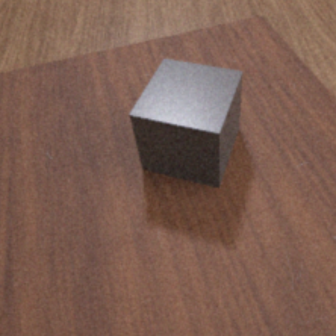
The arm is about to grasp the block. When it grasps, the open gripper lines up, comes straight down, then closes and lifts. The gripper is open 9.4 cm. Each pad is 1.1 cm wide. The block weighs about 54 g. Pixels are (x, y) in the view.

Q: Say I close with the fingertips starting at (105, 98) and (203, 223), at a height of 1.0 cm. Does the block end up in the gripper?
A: No.
